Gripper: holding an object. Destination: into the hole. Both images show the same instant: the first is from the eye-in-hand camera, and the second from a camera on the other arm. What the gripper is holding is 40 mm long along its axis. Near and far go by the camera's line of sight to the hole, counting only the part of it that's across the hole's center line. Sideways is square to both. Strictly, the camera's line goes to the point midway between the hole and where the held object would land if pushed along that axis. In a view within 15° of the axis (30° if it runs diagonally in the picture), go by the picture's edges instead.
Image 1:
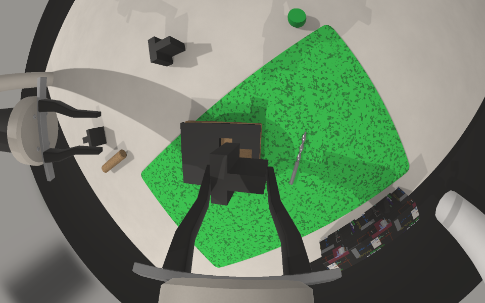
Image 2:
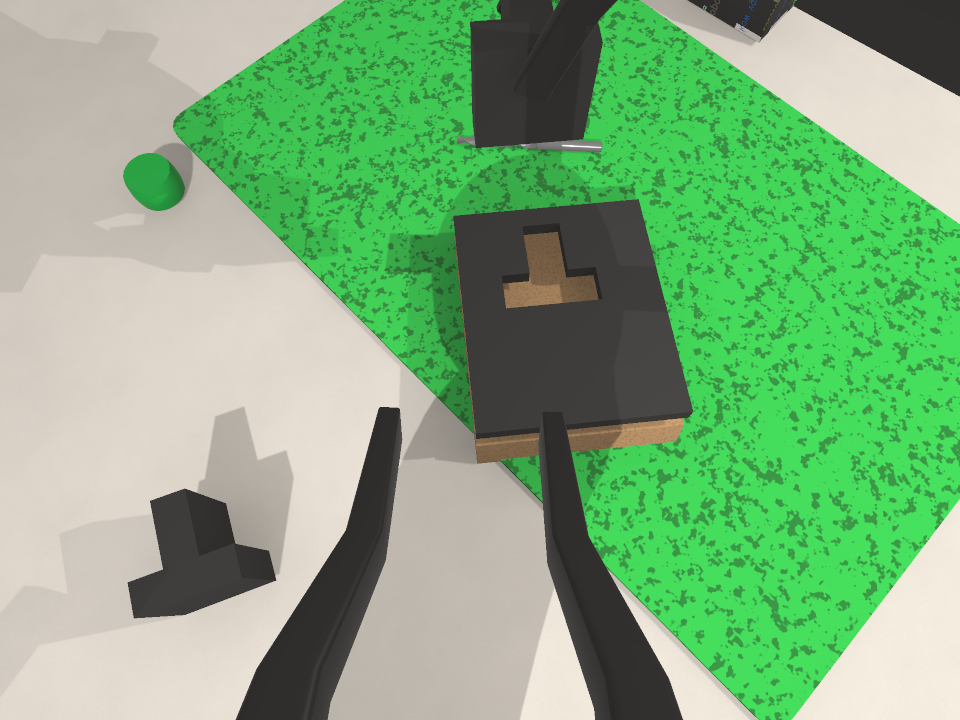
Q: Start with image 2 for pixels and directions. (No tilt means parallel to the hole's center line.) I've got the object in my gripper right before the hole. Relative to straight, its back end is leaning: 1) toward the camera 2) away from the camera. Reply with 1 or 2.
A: 1
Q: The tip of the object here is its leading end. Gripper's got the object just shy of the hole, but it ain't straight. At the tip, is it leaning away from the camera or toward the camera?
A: Away
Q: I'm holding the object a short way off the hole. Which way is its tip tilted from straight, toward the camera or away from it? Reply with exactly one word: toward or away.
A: away
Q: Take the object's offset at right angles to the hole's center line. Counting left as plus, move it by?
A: -16.1 mm
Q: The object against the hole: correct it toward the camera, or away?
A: toward the camera
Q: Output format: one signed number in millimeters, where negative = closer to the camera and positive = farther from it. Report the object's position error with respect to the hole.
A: 19.9
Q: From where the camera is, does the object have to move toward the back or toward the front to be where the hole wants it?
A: front
